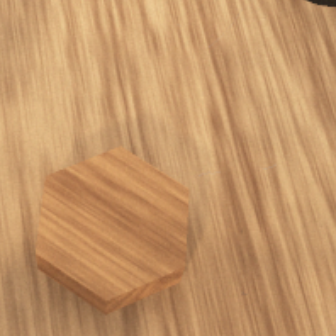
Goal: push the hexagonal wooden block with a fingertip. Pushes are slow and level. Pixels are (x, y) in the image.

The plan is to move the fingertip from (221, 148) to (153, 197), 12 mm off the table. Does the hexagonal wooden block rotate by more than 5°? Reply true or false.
false
